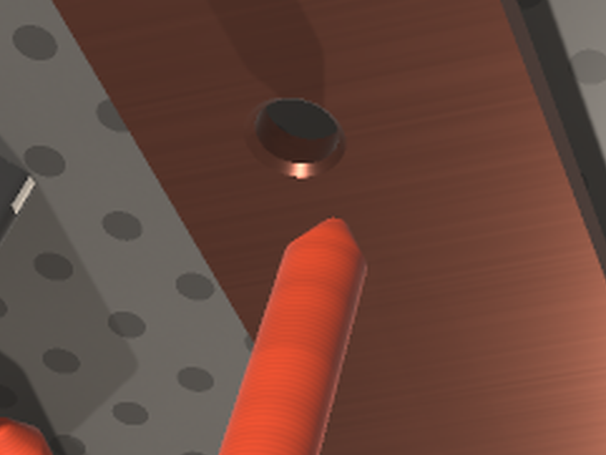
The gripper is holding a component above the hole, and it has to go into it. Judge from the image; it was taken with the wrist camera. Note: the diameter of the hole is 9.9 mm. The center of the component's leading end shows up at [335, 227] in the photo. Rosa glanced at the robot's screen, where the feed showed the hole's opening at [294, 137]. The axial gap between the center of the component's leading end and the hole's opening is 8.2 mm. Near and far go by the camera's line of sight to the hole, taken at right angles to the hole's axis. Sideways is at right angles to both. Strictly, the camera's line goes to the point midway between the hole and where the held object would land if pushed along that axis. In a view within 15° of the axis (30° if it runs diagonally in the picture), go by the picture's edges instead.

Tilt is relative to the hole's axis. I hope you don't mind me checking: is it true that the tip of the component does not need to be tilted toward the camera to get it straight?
Yes
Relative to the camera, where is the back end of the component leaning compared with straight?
Away from the camera
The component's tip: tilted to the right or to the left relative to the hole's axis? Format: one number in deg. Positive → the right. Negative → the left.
-1
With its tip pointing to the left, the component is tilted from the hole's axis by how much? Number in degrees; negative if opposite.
1
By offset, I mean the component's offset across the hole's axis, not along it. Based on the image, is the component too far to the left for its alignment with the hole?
No
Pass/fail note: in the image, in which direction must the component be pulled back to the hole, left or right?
Left
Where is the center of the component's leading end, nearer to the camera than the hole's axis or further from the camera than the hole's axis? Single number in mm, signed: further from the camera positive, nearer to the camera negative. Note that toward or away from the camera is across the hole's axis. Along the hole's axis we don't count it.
3.9
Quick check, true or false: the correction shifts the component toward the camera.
True
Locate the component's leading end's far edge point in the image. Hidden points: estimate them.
[332, 236]
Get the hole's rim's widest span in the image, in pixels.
85 px
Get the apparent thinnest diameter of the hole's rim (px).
63 px
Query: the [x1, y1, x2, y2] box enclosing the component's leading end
[322, 218, 348, 236]
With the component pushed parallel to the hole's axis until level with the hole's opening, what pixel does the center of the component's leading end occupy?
[350, 180]
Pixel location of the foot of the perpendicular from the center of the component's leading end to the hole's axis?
[277, 183]
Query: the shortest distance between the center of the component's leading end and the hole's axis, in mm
8.8 mm
